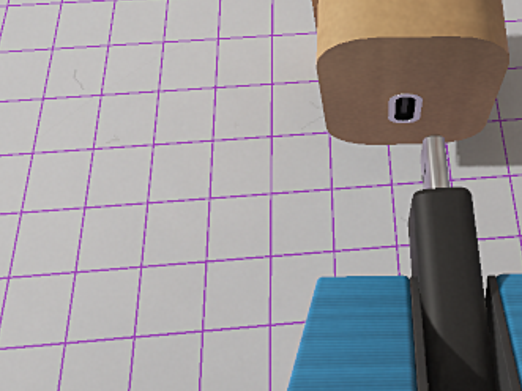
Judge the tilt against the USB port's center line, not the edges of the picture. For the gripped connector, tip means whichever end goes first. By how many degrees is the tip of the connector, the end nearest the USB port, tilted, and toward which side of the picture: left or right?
2° to the left

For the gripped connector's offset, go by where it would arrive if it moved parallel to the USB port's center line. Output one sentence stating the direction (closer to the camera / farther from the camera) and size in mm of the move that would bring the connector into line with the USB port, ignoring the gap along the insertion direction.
Move it 9.4 mm farther from the camera.

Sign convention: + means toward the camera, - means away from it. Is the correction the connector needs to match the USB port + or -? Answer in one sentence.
The correction is -.

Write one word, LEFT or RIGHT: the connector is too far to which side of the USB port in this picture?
RIGHT

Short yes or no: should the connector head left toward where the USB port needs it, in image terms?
Yes
